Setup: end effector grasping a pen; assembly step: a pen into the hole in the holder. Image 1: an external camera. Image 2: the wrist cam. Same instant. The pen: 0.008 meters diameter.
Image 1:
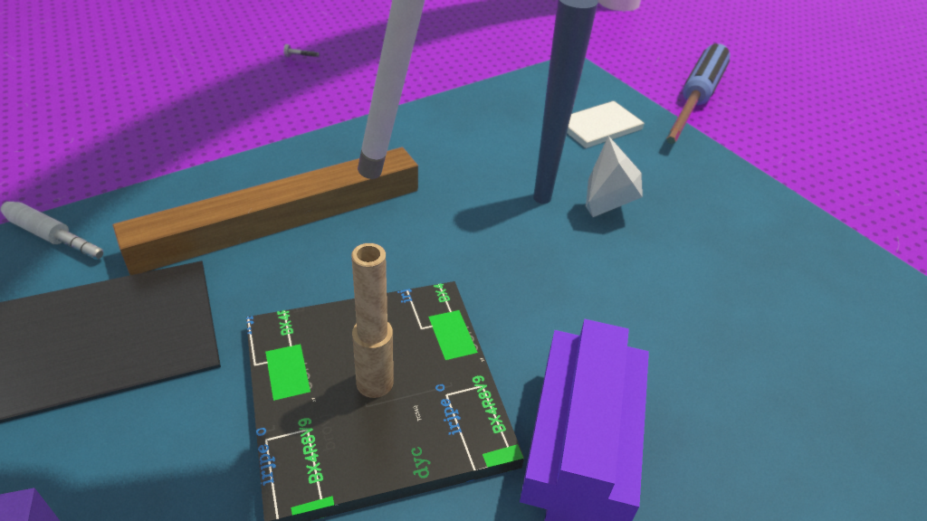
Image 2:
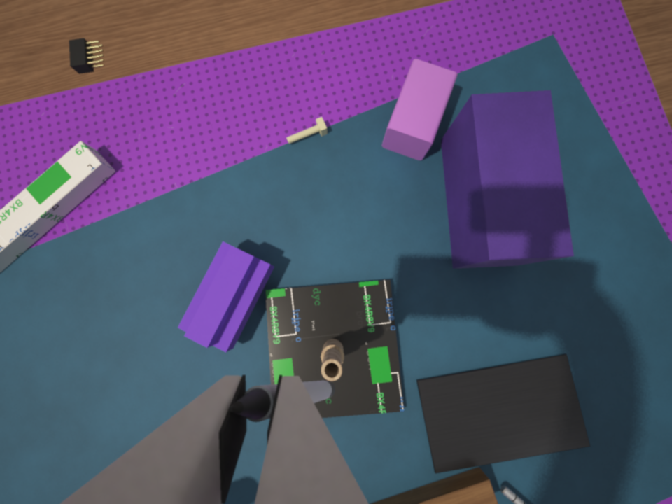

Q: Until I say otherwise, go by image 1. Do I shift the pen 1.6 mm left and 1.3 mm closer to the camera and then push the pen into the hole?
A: No. Swing the pen's tail end 10° left and 12° farther from the camera, pivoting on its leading end. Then make that move, and push it straight in.
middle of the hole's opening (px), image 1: [368, 253]
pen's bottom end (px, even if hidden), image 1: [369, 171]
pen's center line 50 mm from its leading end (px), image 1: [397, 49]
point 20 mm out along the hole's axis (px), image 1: [366, 211]
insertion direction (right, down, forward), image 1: [-0.06, 0.72, 0.69]
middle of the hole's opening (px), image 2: [331, 370]
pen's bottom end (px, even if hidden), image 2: [327, 389]
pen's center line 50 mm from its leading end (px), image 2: [300, 394]
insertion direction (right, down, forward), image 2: [0.02, 0.13, 0.99]
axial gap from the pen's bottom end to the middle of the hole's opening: 36.2 mm
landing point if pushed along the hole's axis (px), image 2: [328, 372]
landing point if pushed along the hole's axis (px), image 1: [372, 251]

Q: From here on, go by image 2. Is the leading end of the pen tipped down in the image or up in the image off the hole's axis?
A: down

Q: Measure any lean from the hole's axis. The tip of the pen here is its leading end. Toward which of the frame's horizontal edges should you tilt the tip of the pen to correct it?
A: Toward the top edge
